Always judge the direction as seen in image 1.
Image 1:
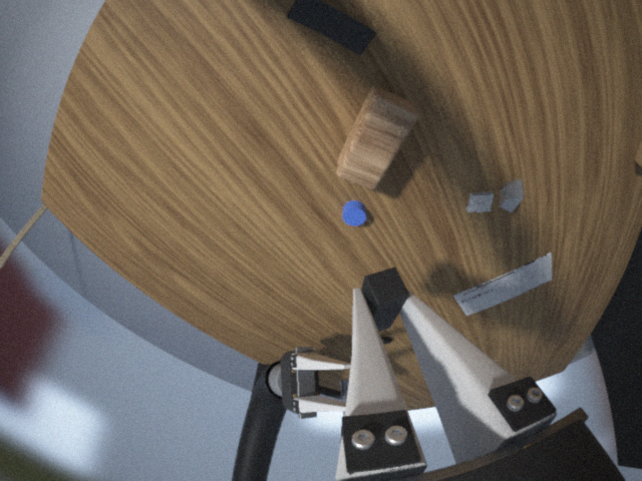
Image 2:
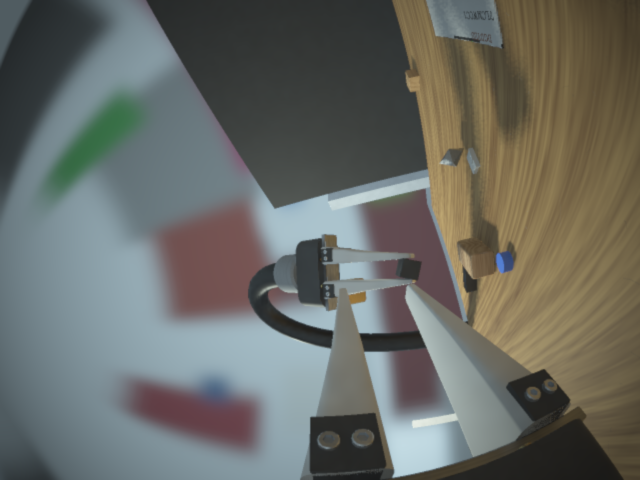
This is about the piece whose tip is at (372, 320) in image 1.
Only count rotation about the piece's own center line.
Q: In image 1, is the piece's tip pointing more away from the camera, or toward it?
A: Away

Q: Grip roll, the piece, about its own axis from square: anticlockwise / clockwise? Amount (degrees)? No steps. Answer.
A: Anticlockwise, 15°

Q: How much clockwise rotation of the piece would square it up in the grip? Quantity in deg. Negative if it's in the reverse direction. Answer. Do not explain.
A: 15

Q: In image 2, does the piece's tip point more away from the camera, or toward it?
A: Toward
